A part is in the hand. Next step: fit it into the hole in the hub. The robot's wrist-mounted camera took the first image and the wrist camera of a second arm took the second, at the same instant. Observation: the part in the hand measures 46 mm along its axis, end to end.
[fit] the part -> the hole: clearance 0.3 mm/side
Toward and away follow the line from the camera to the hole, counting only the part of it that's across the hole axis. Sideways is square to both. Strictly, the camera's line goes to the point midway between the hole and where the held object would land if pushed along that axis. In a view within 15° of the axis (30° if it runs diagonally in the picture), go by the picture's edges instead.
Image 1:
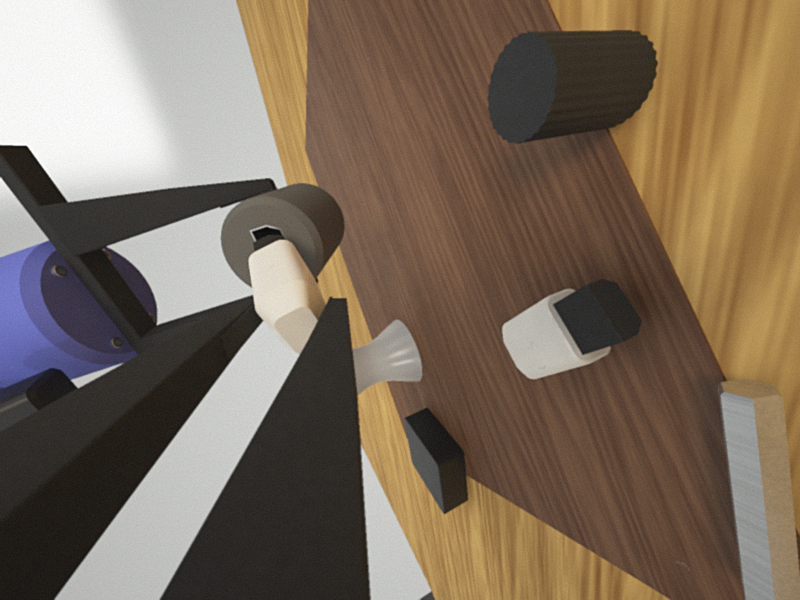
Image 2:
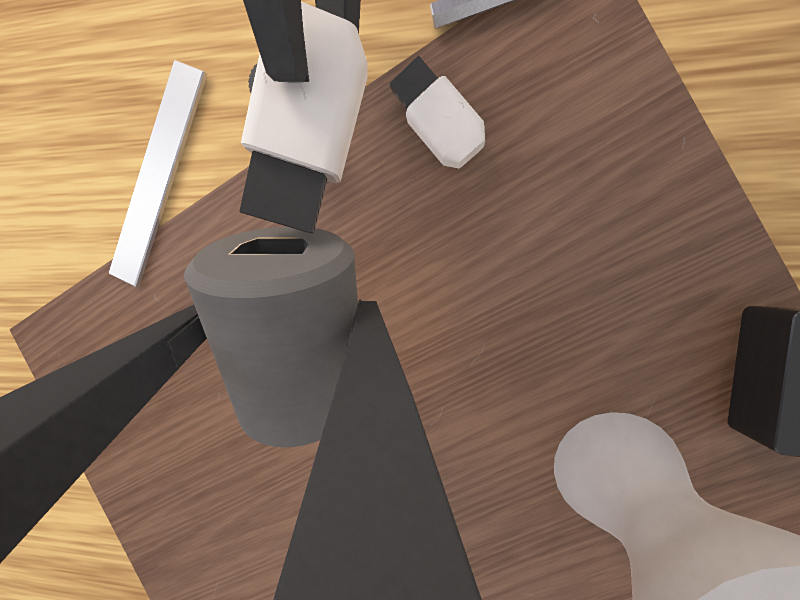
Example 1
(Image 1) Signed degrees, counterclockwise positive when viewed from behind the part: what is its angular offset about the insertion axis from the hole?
+3

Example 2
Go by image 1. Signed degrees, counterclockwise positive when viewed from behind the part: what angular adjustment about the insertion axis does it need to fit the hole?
-3
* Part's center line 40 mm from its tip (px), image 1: (298, 318)
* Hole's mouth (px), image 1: (274, 248)
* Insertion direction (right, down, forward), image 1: [0.02, -0.43, 0.90]
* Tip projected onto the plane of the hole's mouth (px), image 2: (283, 241)

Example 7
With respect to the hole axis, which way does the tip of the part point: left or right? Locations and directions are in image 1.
Left
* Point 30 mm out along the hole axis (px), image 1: (236, 278)
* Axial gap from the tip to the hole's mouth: 5 mm
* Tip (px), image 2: (280, 223)
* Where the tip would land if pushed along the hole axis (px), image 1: (283, 250)

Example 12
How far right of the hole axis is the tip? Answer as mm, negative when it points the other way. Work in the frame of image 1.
3
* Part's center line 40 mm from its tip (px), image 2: (320, 53)
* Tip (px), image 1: (278, 254)
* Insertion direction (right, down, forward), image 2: [0.00, 0.86, 0.51]
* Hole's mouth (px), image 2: (273, 245)

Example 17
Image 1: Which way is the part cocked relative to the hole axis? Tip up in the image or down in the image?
Up

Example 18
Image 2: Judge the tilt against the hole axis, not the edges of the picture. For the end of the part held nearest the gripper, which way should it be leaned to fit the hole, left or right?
left

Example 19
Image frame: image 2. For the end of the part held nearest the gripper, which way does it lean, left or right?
right
